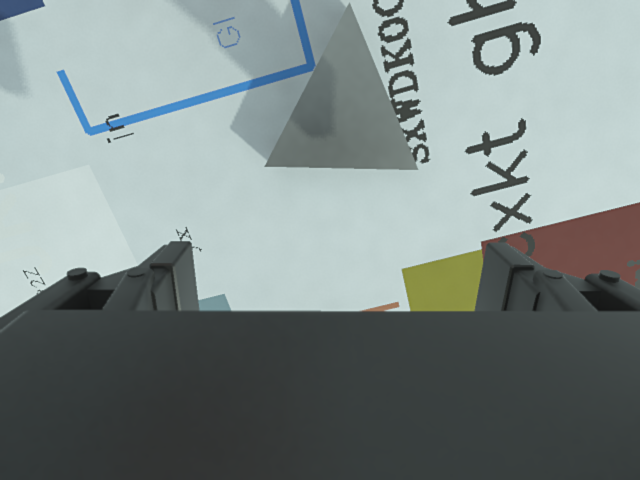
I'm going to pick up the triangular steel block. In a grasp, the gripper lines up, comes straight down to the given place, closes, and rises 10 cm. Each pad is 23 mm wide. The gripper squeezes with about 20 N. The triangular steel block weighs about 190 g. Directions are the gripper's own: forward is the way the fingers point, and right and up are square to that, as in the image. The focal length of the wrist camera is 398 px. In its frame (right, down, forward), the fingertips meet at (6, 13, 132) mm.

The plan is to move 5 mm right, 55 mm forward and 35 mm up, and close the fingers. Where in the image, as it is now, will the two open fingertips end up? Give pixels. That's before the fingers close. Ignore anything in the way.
(235, 144) and (455, 146)

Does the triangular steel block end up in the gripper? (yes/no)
yes
